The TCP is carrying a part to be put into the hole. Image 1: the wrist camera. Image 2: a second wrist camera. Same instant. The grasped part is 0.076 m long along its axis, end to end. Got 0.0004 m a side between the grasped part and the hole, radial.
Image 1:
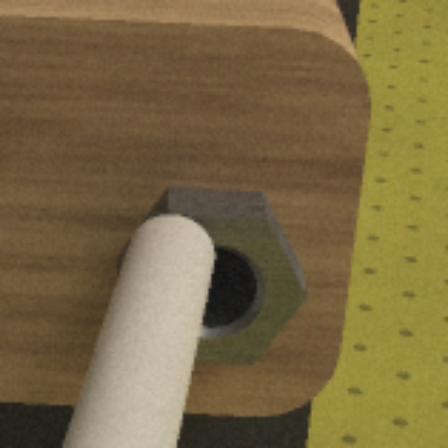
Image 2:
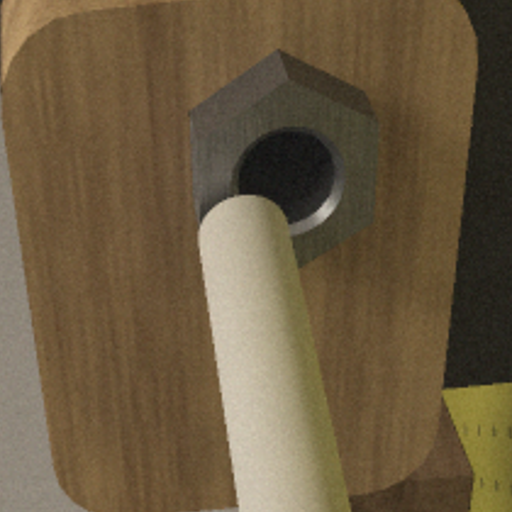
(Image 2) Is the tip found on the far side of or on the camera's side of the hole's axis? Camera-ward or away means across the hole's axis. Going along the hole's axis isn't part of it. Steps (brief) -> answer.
Image 2: tip at (243, 234), hole at (287, 183)
Image 1: tip at (171, 254), hole at (211, 291)
Let g be the gap along the axis, d the offset away from image 2's camera, and s the offset to the right in image 2
s ≈ -7.0 mm
In image 2 it looks 3.7 mm out along the axis: 0.46 g + 0.89 d + 0.04 s = 3.7
In image 1 it looks -4.8 mm across the axis (right is positive): -0.99 d + 0.11 s = -4.8
Solving: g = 0.8 mm, d = 4.1 mm
Answer: Far side
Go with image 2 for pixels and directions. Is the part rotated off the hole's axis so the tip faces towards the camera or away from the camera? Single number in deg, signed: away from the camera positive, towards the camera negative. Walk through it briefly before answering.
If it were straight, the part would be seen about 29° from end-on
It's seen about 36° from end-on
Its rear end leans 36 - 29 = 7° away from the camera, so its tip points towards the camera
Answer: -7
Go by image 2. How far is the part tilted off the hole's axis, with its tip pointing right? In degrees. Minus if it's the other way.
+3
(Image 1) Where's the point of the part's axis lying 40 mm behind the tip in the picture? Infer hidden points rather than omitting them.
(129, 410)
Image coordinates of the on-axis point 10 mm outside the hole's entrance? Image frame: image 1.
(214, 328)
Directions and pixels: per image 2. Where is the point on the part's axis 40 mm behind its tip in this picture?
(284, 459)
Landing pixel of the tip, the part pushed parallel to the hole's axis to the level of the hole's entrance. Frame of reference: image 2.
(242, 231)
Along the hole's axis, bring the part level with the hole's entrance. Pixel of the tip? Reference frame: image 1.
(171, 251)
